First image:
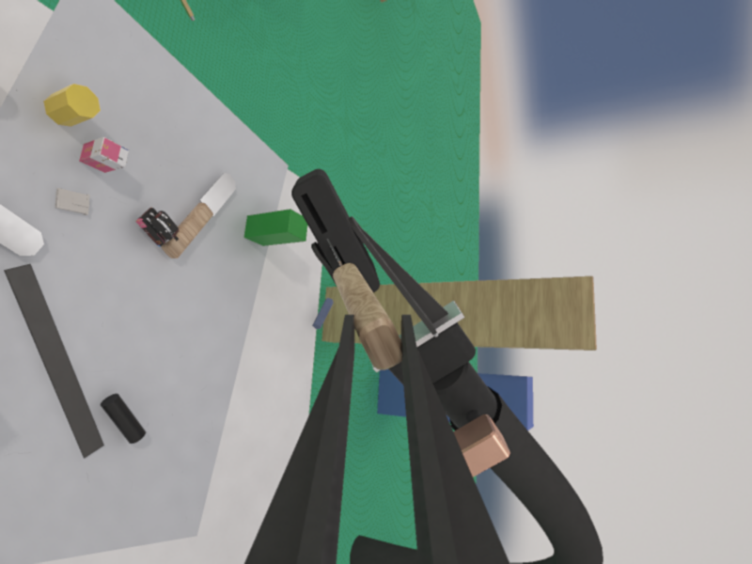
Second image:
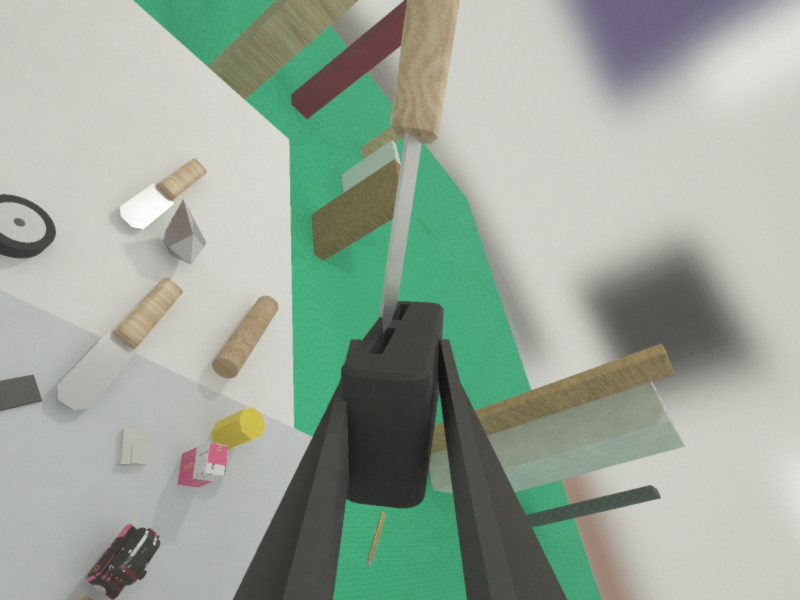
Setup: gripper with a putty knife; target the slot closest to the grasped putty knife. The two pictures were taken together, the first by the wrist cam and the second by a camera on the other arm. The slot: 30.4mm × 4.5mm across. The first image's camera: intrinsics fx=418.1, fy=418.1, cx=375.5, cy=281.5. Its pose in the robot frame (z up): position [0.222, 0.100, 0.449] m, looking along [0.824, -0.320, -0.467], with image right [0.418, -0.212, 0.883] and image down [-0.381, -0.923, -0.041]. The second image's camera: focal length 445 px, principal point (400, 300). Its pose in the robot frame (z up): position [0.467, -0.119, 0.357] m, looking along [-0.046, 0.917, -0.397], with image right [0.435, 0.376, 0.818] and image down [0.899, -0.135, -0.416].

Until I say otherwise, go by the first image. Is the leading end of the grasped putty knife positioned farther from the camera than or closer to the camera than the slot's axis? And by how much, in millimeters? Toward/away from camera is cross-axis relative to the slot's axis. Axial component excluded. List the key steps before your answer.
The first image: tip at (334, 252), slot at (342, 264)
The second image: tip at (386, 328), slot at (383, 339)
Let g be the gap along the axis, d the offset away from the first image's camera, and s the offset to the right in the first image
s ≈ -5.6 mm
In the first image it looks -9.3 mm out along the axis: 0.32 g + 0.95 d + 0.03 s = -9.3
In the second image it looks 4.2 mm out along the axis: 0.95 g - 0.25 d - 0.17 s = 4.2
Solving: g = 0.8 mm, d = -9.9 mm
So: Closer, 9.9 mm
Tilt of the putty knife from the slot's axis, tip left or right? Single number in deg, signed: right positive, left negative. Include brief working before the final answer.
Tip at (334, 252)
50 mm back along its center line: (344, 272)
If it were straight, that would be at (335, 276)
The difference has a component of 9.8 px right
At about 1.64 px/mm, that's 9.8 / 1.64 = 6.0 mm
Its rear end leans asin(6.0 / 50) = 7° that way, so its tip points left
So: -7
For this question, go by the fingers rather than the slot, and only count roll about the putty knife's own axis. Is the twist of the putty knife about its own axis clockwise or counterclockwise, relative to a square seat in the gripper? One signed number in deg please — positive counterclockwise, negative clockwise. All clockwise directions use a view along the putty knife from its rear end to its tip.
24
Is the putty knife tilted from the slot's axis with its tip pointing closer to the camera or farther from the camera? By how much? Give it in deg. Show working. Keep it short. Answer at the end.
If it were straight, the putty knife would be seen about 17° from end-on
It's seen about 16° from end-on
Its rear end leans 17 - 16 = 1° closer to the camera, so its tip points farther from the camera
So: Farther, 1 deg
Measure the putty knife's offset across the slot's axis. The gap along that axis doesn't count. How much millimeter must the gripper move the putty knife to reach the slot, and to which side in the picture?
5.6 mm to the right
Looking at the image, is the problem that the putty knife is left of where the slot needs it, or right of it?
It's left of it.
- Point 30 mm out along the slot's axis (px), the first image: (344, 279)
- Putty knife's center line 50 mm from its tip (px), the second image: (406, 191)
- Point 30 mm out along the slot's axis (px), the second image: (385, 253)
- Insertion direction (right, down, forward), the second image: [-0.03, 0.98, 0.21]
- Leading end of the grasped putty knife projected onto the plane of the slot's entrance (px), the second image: (386, 330)
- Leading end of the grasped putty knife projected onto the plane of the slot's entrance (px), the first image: (334, 252)
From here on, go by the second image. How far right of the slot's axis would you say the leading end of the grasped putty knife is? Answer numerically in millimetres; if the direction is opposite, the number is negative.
0.8
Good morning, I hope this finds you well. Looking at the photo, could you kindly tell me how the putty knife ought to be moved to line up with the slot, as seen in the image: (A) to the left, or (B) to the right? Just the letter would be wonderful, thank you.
A
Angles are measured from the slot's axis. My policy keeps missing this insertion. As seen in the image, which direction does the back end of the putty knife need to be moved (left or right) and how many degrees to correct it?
Left, 7 degrees
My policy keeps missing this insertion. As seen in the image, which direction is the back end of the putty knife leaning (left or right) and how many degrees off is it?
Right, 7 degrees
